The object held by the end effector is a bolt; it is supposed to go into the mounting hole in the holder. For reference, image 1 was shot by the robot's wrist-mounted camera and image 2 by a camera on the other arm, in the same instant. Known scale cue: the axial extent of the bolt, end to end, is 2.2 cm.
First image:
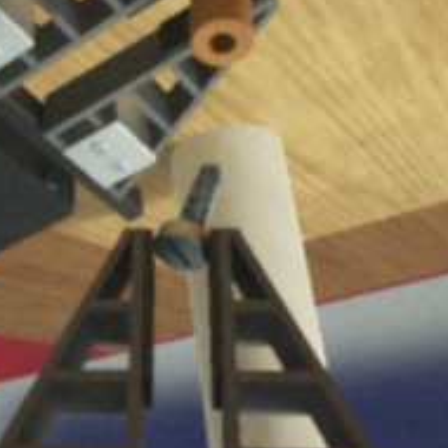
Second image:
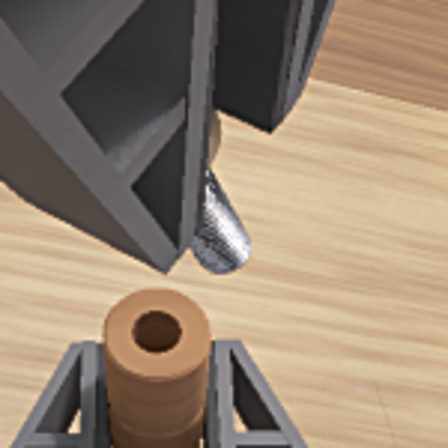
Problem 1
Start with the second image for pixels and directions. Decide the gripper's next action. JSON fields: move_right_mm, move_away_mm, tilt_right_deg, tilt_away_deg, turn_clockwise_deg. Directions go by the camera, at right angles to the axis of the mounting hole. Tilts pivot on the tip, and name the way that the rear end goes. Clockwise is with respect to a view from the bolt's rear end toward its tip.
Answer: {"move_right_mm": -6.3, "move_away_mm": 6.3, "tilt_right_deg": 18, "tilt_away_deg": 10, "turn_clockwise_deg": 0}
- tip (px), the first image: x=212, y=172
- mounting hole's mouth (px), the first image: x=222, y=43
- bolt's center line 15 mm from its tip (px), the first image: x=190, y=226
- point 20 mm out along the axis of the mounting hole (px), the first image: x=226, y=119
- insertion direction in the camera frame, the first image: [0.04, -0.81, 0.59]
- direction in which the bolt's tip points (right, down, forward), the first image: [0.34, -0.65, 0.68]
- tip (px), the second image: x=224, y=250
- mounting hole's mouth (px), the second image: x=156, y=331
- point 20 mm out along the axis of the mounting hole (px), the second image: x=156, y=226
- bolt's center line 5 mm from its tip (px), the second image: x=209, y=225
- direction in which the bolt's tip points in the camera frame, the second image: [0.37, 0.36, 0.86]
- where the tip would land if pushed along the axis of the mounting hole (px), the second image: x=211, y=384
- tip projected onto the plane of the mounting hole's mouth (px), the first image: x=208, y=76

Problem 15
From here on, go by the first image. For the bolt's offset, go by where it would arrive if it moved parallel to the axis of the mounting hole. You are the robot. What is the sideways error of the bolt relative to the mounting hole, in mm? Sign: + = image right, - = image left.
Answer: -3.0 mm

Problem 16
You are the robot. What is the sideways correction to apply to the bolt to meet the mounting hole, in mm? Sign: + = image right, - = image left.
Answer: +3.0 mm
